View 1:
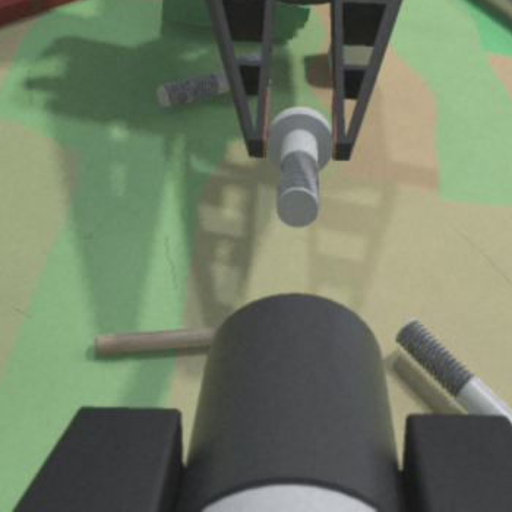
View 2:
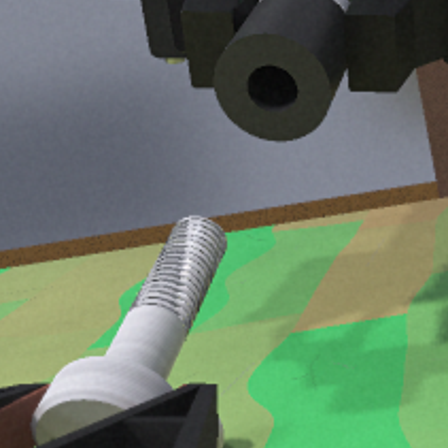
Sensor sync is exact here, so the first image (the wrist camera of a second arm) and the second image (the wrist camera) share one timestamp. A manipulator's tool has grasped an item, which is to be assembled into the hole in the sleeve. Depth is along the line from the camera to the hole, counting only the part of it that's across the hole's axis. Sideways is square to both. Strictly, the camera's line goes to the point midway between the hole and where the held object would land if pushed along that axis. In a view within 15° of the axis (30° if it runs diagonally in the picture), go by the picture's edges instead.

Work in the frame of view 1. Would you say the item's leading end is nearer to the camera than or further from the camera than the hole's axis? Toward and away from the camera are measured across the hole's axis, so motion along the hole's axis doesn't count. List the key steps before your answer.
View 1: leading end at [297, 208], hole at [294, 369]
View 2: leading end at [200, 238], hole at [272, 89]
Let g be the gap along the axis, d the offset away from view 1's camera, and s the offset to the right in view 1
s ≈ 0.0 mm
In view 1 it looks 26.8 mm out along the axis: 0.63 g - 0.78 d = 26.8
In view 2 it looks 23.4 mm out along the axis: 0.46 g + 0.75 d + 0.47 s = 23.4
Solving: g = 46.1 mm, d = 2.9 mm
Answer: further

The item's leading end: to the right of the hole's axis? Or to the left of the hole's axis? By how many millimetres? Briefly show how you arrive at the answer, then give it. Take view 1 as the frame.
Leading end at [297, 208], hole at [294, 369]
Gap along the axis ≈ 46.1 mm
Pushed straight in, it lands at [293, 388]
Its miss has a component of 0.3 px to the left
Scale that way ≈ 8.6 px/mm
Offset = 0.3 / 8.6 = 0.0 mm
Answer: 0.0 mm
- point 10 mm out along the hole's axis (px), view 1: [295, 317]
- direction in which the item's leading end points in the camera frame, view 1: [-0.01, 0.26, -0.96]
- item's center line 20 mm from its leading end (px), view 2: [156, 327]
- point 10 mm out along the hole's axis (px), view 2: [258, 113]
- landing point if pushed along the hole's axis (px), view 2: [274, 103]
